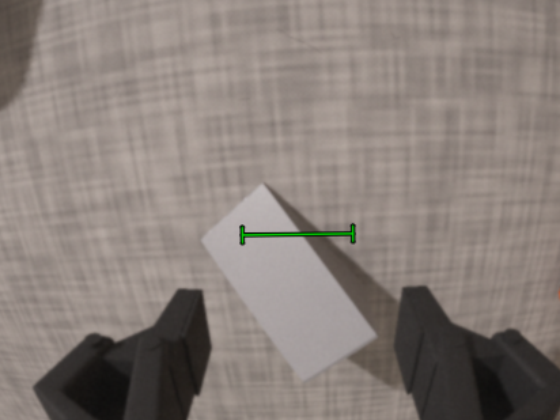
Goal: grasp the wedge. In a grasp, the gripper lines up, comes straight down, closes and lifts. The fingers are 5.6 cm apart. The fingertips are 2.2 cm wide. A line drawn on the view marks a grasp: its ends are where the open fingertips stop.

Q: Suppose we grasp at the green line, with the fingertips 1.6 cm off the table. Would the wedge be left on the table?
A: Yes
